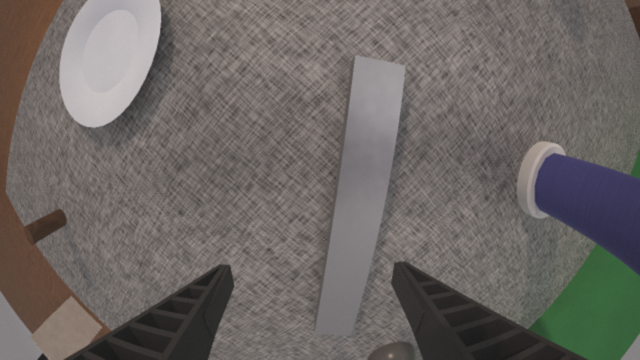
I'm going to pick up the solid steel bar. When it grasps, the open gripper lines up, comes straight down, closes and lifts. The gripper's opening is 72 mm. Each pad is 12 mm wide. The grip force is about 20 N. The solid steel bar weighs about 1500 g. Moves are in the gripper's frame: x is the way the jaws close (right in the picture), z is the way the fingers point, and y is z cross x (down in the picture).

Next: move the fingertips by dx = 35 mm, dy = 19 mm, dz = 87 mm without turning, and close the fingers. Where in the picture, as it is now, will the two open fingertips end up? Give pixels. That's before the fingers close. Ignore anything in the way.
[310, 230] and [398, 226]

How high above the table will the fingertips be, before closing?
23 mm

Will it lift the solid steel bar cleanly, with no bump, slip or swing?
No
